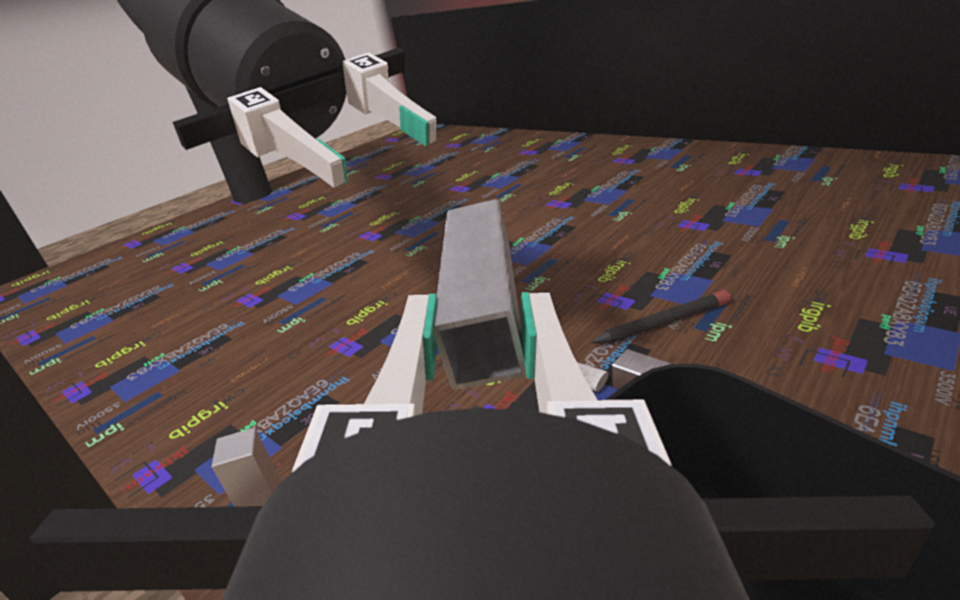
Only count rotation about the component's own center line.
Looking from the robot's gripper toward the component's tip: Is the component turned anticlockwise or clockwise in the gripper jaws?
Anticlockwise

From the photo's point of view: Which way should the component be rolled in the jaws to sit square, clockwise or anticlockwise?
Clockwise
